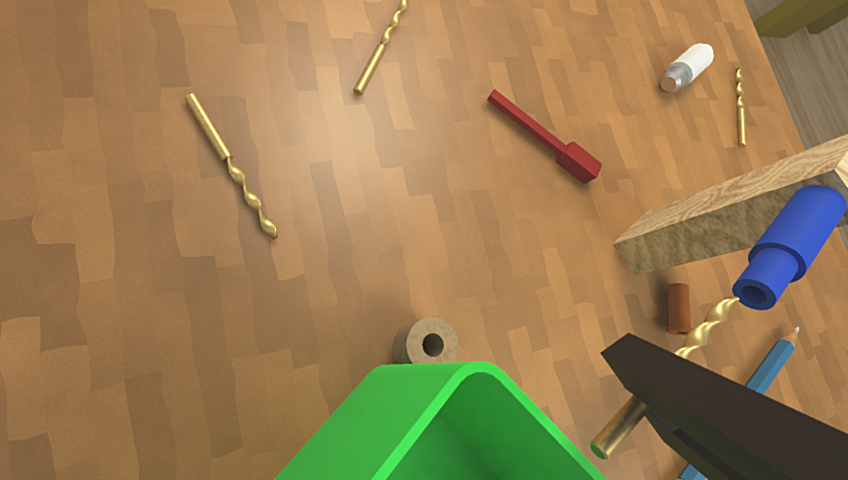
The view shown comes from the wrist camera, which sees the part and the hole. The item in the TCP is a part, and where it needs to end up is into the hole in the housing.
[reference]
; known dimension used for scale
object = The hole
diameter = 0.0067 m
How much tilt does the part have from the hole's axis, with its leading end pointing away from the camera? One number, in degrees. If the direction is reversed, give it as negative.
2
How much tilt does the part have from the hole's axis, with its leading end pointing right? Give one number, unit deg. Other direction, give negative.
3
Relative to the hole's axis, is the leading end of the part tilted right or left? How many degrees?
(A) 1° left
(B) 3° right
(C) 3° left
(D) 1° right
B
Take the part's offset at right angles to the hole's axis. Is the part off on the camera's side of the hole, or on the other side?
the camera's side
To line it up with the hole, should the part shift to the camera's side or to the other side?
the other side
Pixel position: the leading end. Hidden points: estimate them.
(731, 299)
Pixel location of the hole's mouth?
(753, 294)
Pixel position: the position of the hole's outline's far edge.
(748, 301)
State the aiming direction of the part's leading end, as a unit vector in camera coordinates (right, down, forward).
[0.76, -0.47, 0.44]
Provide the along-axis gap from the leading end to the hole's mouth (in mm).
8.8 mm
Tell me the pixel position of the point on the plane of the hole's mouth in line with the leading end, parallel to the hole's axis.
(743, 282)
